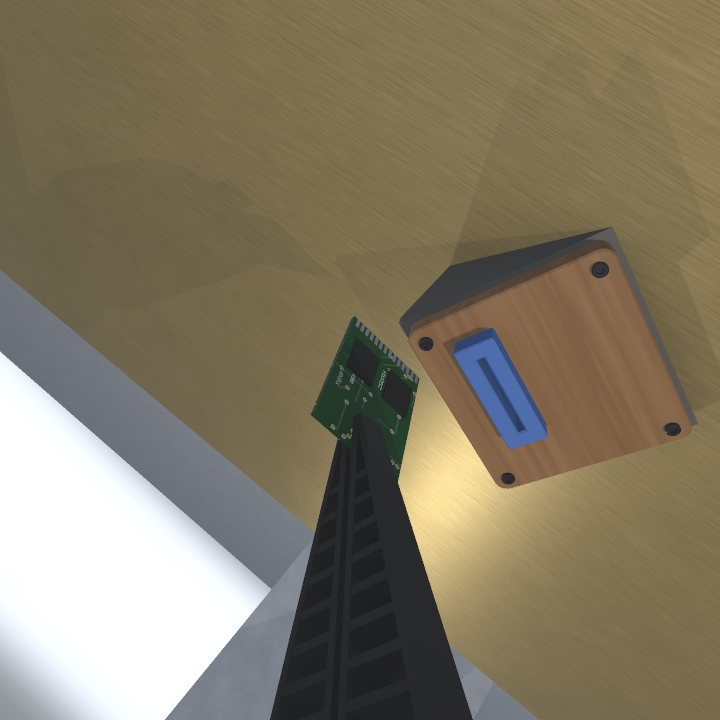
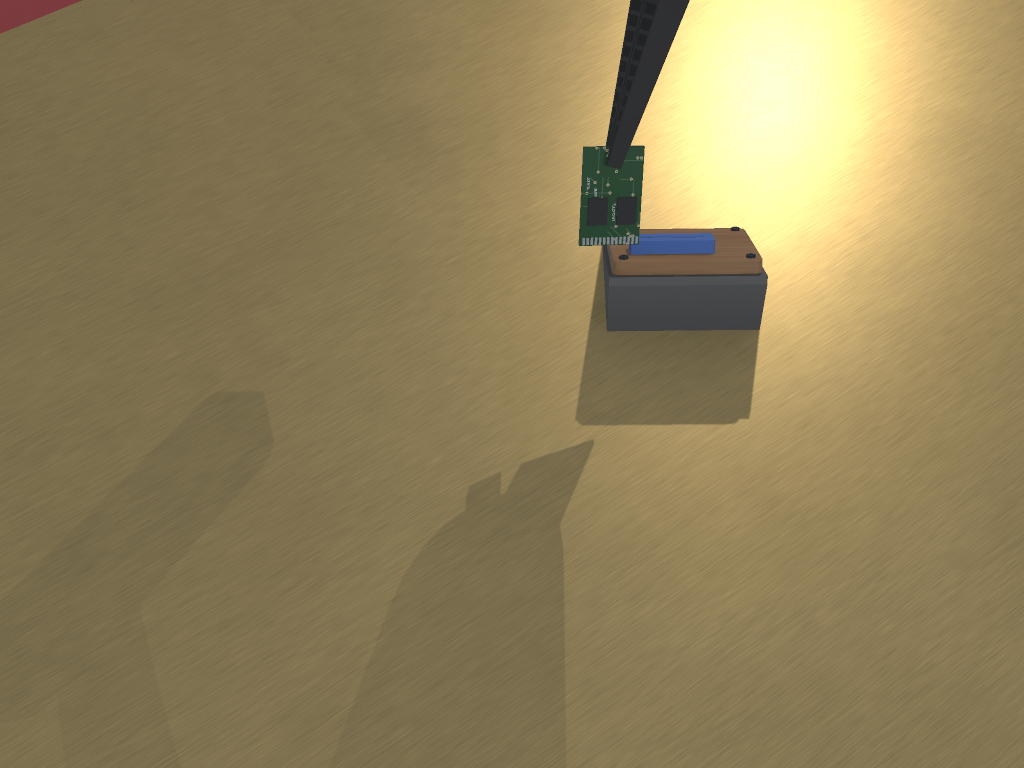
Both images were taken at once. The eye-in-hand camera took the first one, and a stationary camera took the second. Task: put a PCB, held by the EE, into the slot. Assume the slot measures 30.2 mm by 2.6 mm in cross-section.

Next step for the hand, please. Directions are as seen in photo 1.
Swing the PCB's tail end 3 deg towards the camera, pivoting on its tip. Twist it 13 deg clockwise, as seen from its tail end. Move the PCB 37.8 mm right and 12.5 mm away from the camera. Then slide it straight in.
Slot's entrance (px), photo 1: (501, 397)
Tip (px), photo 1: (386, 348)
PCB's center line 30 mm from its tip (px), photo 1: (367, 408)
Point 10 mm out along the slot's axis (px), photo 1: (501, 415)
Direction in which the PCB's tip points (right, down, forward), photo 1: [0.20, -0.56, 0.81]
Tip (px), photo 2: (608, 244)
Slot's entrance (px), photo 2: (671, 236)
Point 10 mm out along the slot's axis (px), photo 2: (672, 216)
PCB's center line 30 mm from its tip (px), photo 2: (612, 182)
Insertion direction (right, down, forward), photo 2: [0.02, 0.94, 0.33]
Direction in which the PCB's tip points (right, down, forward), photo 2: [-0.03, 0.93, 0.36]
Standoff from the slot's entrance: 2.1 mm
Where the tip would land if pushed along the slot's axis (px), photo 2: (608, 249)
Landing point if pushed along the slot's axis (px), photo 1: (387, 345)
